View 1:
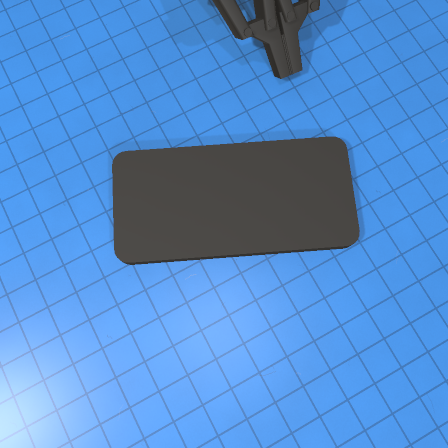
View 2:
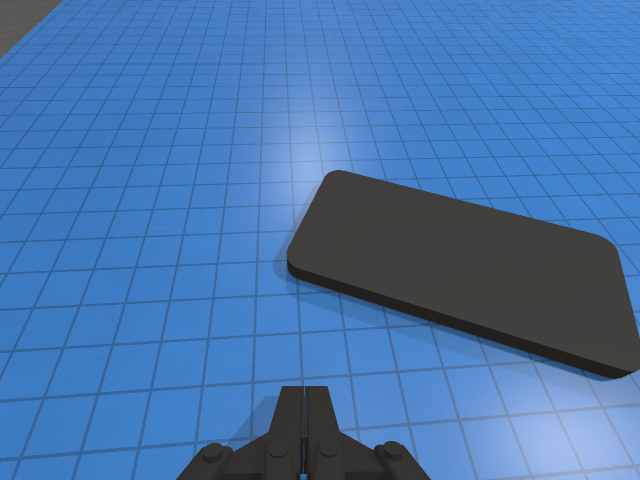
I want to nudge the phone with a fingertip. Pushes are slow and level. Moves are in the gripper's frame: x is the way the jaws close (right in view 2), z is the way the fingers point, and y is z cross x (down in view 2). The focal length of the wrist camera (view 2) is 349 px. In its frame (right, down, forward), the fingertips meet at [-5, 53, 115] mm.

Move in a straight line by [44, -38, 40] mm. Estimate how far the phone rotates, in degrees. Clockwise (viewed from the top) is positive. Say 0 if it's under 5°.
10
